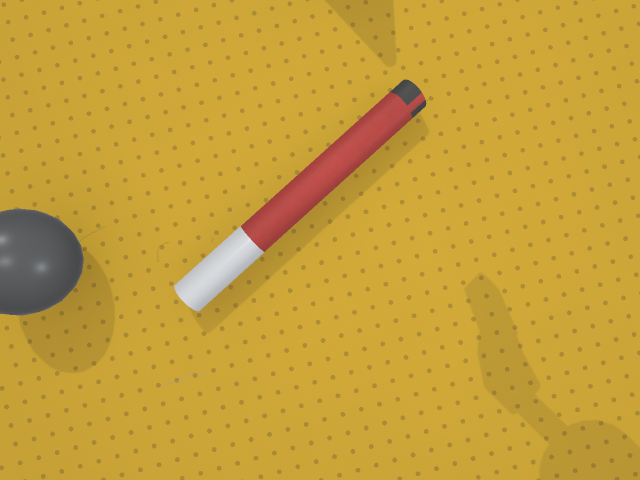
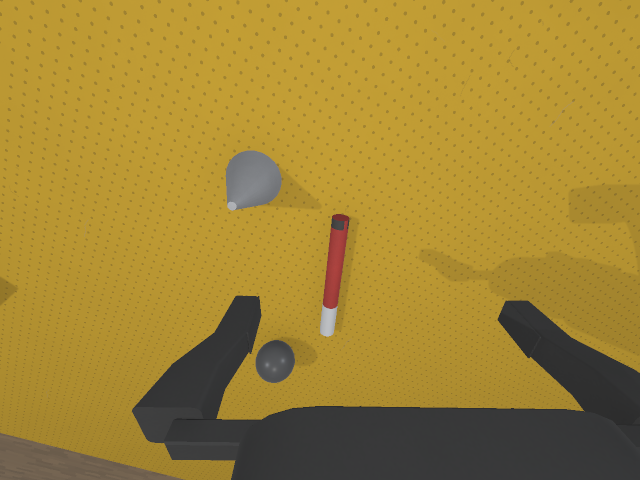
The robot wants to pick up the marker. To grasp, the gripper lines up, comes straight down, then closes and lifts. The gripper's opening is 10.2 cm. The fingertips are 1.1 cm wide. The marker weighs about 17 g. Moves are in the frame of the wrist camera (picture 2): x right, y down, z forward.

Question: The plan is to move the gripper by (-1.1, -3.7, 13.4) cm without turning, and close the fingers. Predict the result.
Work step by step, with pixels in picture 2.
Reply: Open fingertips: (281, 229) and (391, 231)
Their height above the table: 0.8 cm
Way in: clear.
The fingers overlap it by 0.8 cm from their tips.
Width at the pads: 1.5 cm
Once gripped, the pads press on it about 5° from head-on.
Weight: about 17 g
Center of mass: (332, 281), 5.7 cm horizontally from the middle of where it's gripped
The pads can hold that.
Answer: It's held firmly, and lifts cleanly.

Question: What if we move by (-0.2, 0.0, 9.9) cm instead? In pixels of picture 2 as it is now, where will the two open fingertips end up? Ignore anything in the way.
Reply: (286, 275) and (415, 277)

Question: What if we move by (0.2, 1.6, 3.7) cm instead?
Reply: (279, 319) and (461, 322)

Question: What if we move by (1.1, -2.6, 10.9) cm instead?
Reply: (303, 242) and (426, 244)

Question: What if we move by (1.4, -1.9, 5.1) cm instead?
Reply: (301, 254) and (467, 258)

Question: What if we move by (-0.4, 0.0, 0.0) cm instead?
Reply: (250, 306) and (491, 310)

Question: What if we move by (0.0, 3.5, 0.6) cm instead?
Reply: (263, 382) and (492, 385)

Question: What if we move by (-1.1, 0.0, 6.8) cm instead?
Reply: (265, 281) and (416, 284)

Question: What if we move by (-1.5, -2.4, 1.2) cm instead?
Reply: (234, 249) and (451, 253)
